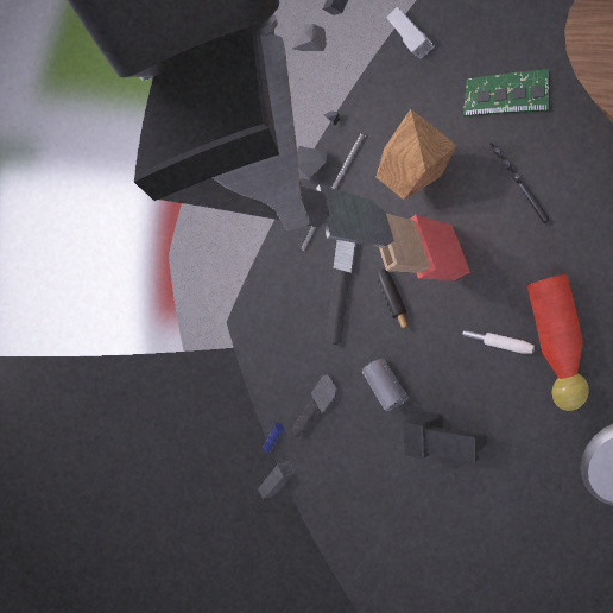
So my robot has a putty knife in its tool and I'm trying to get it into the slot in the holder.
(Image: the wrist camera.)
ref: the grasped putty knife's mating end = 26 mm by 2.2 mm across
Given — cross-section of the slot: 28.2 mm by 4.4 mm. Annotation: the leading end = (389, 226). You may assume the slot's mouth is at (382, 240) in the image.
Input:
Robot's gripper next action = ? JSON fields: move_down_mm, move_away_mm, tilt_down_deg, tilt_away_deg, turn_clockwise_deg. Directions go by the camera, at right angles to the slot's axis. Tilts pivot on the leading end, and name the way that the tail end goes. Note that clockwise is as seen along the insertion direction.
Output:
{"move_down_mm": 7.8, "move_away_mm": 9.1, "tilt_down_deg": 2, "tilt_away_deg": -1, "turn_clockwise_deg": 0}
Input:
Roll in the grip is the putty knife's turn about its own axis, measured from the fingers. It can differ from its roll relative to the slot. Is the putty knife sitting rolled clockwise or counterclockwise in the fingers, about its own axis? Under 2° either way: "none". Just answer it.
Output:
none
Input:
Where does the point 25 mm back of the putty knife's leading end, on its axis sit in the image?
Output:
(351, 217)
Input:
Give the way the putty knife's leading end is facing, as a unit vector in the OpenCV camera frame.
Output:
[0.70, 0.06, 0.71]
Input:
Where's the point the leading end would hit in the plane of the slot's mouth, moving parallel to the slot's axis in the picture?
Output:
(398, 228)
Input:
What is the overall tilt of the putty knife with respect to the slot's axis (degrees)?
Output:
2
